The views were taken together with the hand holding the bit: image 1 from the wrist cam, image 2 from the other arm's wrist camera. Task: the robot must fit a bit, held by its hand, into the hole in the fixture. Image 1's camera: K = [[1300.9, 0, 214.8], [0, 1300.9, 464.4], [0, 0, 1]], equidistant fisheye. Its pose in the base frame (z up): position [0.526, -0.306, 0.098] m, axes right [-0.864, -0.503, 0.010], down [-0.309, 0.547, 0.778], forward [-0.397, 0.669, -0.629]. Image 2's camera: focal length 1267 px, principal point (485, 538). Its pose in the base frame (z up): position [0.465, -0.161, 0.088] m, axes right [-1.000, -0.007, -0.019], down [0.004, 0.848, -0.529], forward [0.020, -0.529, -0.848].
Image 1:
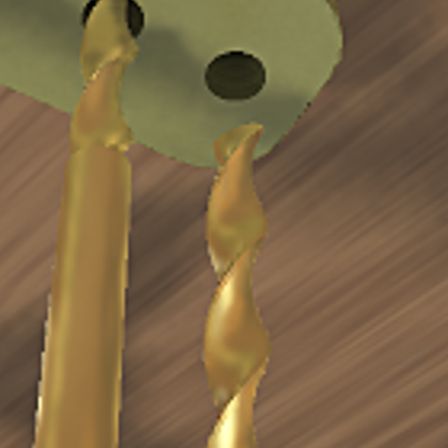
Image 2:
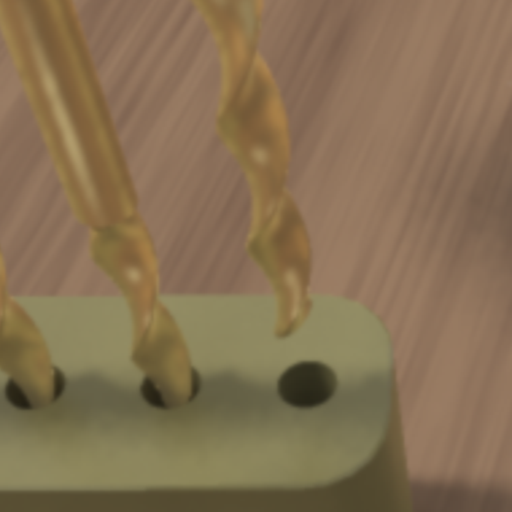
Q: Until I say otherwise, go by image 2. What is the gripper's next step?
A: Swing the bit's tail end 5° to the far side, pivoting on its leading end. Then push it straight in.
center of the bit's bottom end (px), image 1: (238, 138)
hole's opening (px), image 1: (235, 76)
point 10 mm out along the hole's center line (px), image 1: (237, 134)
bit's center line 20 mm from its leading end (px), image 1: (237, 293)
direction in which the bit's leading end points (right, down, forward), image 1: [0.01, -0.83, 0.56]
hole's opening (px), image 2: (307, 384)
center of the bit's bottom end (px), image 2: (293, 316)
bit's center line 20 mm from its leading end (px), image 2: (260, 166)
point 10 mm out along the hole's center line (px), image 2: (292, 317)
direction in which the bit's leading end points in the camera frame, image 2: [0.00, 0.45, 0.89]
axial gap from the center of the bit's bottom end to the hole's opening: 10.3 mm
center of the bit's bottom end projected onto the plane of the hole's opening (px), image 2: (308, 385)
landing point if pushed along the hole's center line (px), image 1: (235, 78)
